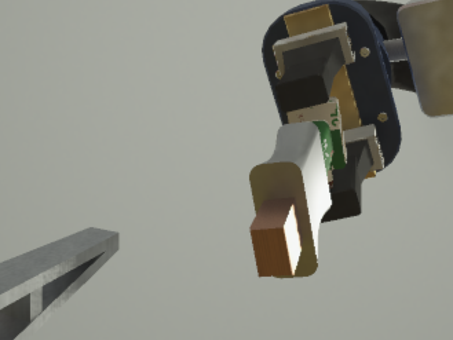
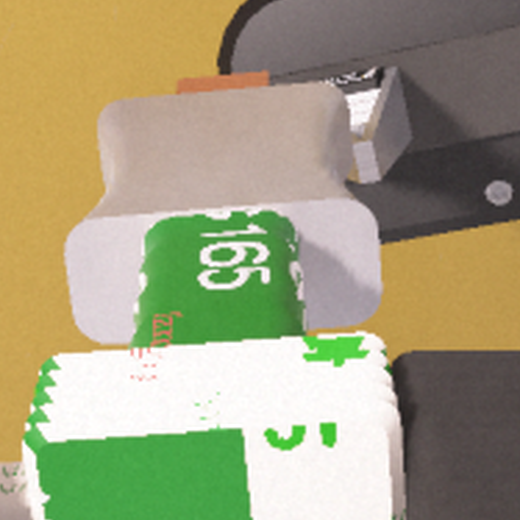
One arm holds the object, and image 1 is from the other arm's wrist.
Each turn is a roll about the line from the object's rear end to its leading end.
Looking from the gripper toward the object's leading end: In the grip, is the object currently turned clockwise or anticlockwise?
Anticlockwise

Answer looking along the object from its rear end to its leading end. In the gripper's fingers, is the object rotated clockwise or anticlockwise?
Anticlockwise

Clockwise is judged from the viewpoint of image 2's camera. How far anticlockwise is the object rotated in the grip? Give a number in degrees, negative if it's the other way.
6.2

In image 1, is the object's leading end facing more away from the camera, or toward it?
Toward

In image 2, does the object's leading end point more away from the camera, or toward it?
Away
